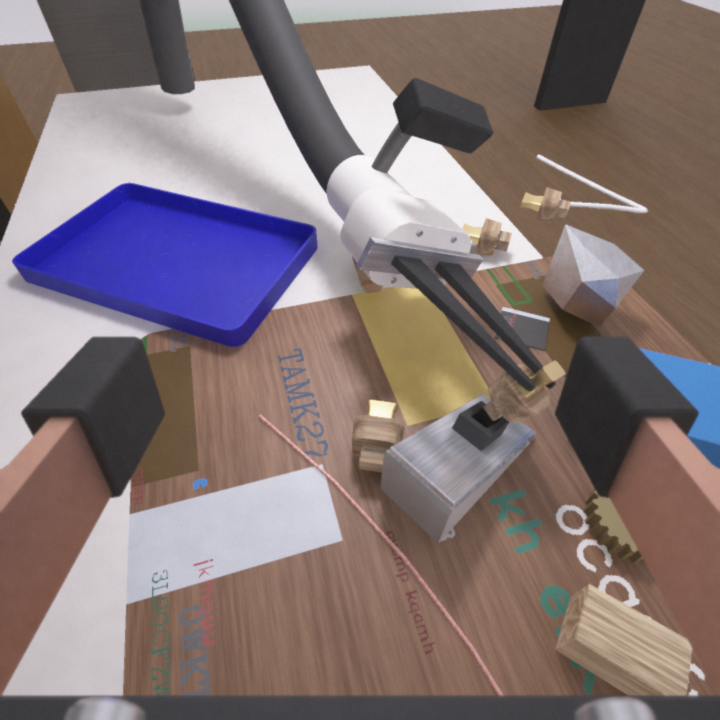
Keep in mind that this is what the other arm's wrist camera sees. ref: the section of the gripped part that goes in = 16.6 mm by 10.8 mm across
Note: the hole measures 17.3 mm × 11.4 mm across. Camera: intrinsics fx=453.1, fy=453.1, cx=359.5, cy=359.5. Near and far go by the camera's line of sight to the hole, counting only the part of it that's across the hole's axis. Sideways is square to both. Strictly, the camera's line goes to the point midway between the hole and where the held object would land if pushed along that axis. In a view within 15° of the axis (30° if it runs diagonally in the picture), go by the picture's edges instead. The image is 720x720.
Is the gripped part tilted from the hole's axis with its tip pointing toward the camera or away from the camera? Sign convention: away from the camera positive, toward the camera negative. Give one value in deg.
5
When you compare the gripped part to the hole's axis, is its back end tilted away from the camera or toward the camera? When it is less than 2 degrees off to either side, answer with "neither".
Toward
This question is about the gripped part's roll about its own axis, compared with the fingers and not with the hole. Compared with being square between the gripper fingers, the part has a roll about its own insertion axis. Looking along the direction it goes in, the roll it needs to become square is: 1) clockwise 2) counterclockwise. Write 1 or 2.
1
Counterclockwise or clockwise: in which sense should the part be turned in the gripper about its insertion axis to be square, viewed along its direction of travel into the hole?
Clockwise
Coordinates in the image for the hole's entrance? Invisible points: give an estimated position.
[485, 417]
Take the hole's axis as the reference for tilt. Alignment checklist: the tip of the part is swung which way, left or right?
left
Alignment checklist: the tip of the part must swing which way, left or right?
right
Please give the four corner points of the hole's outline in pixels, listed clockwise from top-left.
[471, 415], [484, 407], [499, 418], [486, 427]
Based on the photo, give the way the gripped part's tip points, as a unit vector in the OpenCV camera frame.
[-0.53, 0.55, 0.65]
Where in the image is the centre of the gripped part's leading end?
[494, 410]
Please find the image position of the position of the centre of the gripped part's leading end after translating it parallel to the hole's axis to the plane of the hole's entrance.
[490, 415]
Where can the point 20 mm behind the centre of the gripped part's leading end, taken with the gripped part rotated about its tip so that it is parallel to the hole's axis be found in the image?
[509, 384]
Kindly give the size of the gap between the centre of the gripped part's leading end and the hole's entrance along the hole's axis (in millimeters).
4.4
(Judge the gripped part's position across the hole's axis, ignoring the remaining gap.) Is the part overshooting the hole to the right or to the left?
right
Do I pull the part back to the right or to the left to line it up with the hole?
left
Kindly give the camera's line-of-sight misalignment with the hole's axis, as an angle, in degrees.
59
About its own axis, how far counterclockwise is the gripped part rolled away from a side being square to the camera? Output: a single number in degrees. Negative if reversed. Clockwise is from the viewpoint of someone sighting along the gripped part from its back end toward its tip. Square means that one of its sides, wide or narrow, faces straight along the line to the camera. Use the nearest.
-1
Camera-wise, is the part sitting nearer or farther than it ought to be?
farther
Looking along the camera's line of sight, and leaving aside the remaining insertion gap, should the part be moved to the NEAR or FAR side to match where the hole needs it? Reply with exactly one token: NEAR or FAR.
NEAR
